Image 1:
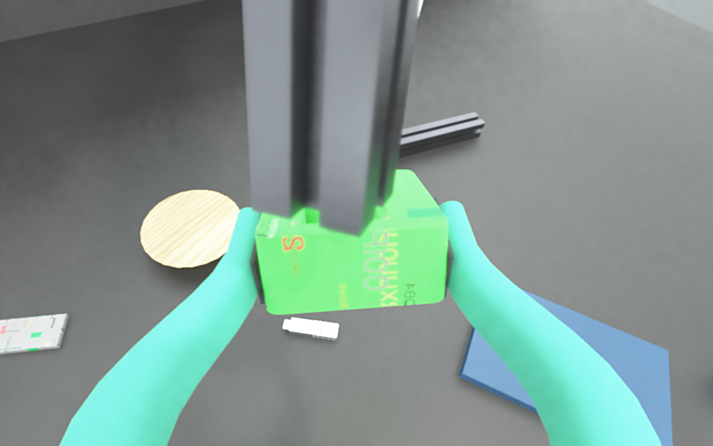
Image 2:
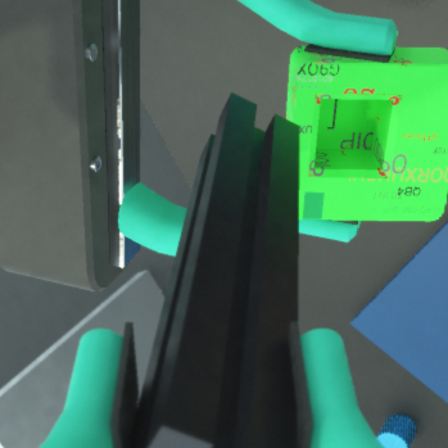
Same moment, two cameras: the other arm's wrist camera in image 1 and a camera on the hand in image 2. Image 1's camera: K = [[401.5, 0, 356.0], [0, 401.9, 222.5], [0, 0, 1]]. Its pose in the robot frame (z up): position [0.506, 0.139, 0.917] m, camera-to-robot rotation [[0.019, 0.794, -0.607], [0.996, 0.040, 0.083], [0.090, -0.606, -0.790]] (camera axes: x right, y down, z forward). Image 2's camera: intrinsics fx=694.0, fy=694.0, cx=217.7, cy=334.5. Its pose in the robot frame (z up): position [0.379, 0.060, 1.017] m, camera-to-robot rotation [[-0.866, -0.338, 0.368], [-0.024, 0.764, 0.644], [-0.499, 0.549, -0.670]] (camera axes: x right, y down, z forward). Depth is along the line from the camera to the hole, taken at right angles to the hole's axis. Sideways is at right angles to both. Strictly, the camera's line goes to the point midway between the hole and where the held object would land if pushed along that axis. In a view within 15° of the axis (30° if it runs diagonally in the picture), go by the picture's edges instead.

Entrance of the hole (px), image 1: [339, 204]
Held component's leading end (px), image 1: [328, 202]
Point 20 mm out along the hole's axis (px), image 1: [334, 129]
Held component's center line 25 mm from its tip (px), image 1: [335, 58]
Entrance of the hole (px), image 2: [353, 137]
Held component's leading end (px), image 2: [249, 141]
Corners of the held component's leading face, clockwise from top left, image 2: [231, 91], [300, 125], [265, 186], [200, 156]
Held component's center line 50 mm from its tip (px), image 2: [235, 242]
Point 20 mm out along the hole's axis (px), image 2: [365, 162]
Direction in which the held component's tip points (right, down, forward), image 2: [0.09, -0.65, 0.76]
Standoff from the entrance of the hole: 12 mm
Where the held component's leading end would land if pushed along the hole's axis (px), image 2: [247, 127]
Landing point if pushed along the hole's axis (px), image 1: [332, 258]
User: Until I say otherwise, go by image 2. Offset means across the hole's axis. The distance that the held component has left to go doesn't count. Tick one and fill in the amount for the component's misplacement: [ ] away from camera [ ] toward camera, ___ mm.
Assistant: Toward camera, 13 mm
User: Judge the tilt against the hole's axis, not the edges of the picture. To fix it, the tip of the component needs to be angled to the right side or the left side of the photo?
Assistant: It needs to be angled to the left side.
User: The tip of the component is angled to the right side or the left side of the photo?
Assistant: It is angled to the right side.
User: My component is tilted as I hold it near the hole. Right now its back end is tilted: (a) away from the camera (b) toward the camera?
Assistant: a
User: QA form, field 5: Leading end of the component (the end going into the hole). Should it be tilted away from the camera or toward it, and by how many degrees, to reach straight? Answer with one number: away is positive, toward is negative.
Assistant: 4.3°
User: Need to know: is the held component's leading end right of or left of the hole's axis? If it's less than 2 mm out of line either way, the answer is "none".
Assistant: Left
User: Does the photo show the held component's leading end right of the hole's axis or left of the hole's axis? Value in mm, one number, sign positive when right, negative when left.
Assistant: -27
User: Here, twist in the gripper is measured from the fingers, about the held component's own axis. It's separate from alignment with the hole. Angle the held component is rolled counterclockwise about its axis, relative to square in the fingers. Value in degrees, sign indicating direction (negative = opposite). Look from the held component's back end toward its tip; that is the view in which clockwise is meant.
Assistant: -24.4
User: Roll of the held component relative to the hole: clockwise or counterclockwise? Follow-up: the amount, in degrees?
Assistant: Clockwise, 24.2 degrees
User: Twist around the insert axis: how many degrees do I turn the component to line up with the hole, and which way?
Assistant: 24.2°, counterclockwise
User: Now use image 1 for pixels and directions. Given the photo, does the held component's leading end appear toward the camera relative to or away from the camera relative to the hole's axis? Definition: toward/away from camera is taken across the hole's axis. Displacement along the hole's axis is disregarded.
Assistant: Toward
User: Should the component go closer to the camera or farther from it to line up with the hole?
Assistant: Farther
